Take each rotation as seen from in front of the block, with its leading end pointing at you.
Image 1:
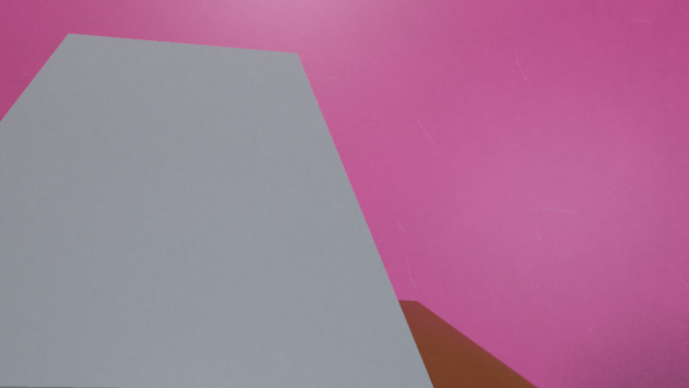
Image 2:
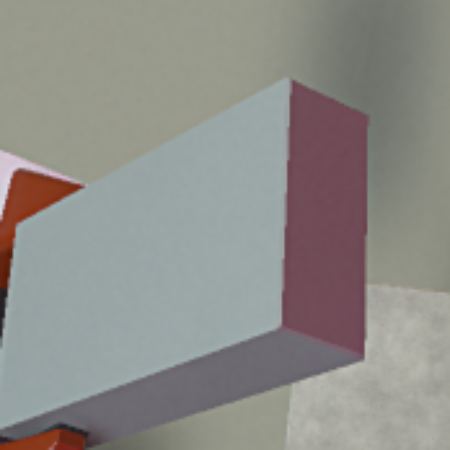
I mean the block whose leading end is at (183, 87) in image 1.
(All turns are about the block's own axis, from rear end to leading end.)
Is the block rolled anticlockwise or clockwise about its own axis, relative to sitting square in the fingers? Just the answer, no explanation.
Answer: anticlockwise
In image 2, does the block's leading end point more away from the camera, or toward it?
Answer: toward
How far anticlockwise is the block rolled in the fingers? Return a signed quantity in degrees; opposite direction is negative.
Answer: 6
